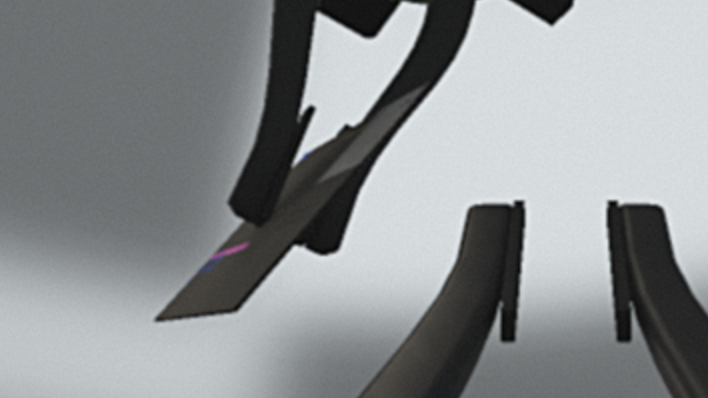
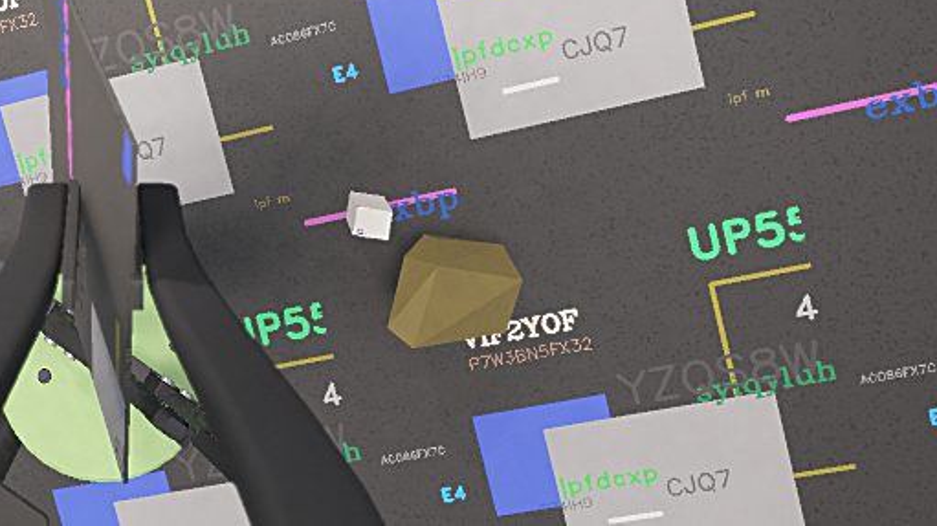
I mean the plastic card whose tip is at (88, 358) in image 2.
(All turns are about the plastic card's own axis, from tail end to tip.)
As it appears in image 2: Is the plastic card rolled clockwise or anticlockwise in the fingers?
anticlockwise
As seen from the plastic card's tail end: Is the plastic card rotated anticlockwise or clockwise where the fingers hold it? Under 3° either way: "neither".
anticlockwise
